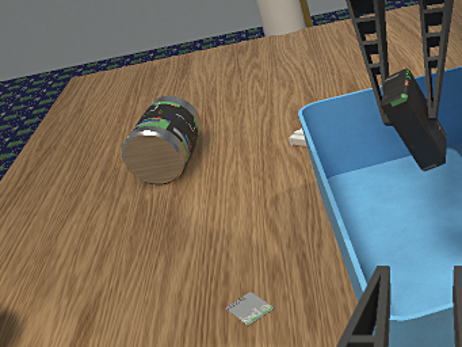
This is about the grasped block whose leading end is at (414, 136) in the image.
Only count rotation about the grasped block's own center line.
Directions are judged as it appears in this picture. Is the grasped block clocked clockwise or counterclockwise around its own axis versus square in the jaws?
Counterclockwise
